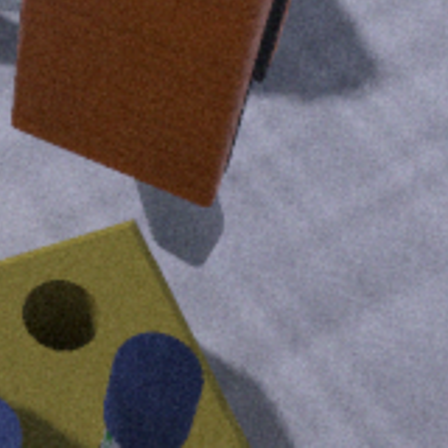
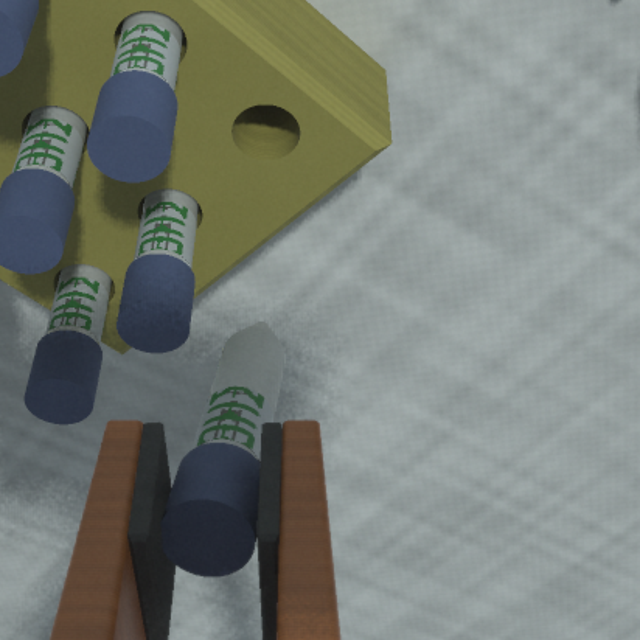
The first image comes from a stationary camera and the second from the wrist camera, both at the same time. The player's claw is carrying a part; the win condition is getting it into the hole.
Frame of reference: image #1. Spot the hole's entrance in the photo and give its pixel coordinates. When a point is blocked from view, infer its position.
(61, 315)
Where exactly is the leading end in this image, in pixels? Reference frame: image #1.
(197, 259)
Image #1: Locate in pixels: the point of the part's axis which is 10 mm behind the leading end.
(183, 212)
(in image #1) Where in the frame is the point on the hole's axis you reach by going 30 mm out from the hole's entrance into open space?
(82, 189)
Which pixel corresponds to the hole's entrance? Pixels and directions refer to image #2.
(266, 132)
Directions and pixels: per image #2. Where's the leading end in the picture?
(261, 328)
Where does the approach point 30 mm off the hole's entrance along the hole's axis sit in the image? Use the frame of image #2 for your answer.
(258, 268)
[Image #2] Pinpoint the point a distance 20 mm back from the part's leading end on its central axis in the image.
(241, 407)
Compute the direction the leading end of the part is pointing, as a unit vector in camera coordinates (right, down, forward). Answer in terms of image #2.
[0.09, -0.42, 0.91]
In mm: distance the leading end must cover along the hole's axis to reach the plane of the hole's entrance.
26 mm
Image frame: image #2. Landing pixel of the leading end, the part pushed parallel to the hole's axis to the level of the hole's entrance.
(267, 210)
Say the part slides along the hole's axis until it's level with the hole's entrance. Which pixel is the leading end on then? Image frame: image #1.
(169, 364)
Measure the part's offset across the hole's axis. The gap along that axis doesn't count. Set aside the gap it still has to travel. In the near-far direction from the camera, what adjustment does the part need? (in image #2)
Move it nearer the camera.
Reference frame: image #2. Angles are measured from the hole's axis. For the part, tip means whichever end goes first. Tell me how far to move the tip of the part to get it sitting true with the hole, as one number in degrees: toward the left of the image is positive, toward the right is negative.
6°
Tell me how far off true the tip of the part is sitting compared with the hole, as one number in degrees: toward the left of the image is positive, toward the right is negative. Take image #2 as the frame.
-6°
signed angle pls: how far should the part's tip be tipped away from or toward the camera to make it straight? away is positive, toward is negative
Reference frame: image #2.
-15°
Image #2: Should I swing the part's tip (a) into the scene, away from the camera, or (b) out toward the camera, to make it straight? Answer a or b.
b
